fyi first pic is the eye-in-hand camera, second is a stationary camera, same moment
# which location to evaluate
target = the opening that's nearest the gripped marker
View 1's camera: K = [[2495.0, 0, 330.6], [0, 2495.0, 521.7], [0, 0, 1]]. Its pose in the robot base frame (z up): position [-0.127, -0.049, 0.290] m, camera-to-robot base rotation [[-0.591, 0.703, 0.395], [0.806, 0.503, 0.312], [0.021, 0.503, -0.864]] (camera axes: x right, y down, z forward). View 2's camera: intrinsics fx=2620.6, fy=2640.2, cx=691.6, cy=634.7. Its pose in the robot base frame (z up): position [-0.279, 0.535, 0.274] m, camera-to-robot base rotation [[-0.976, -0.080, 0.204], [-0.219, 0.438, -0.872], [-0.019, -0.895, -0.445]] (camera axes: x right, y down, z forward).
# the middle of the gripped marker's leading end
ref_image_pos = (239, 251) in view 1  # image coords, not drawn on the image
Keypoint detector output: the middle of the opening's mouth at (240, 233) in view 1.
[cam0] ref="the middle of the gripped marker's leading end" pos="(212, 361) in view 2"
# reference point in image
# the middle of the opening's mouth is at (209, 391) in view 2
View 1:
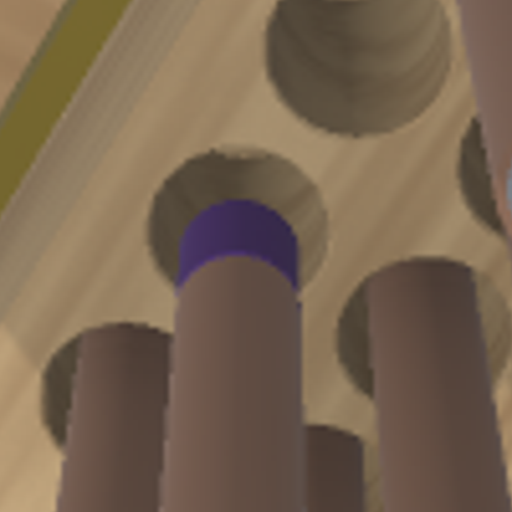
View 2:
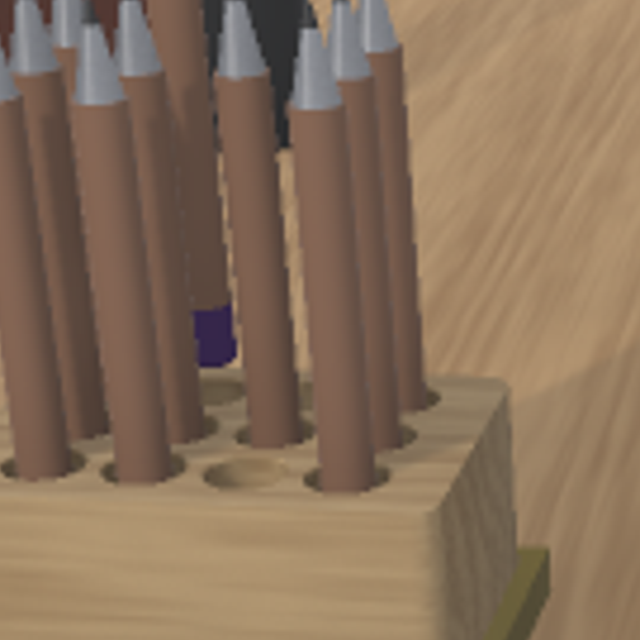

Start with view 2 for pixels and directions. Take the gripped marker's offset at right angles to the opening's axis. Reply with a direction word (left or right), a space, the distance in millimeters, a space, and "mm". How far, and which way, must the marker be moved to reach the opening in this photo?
left 1 mm
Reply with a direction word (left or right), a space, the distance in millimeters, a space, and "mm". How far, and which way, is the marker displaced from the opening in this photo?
right 1 mm
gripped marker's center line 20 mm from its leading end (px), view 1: (237, 340)
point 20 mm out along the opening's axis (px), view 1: (237, 319)
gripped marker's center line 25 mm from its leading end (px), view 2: (201, 256)
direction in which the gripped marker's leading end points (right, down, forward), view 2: [0.02, 0.90, 0.45]
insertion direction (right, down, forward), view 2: [0.02, 0.90, 0.45]
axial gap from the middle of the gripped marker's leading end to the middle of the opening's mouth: 7 mm
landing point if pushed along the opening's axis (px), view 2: (215, 390)
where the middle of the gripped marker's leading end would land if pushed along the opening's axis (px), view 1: (240, 221)
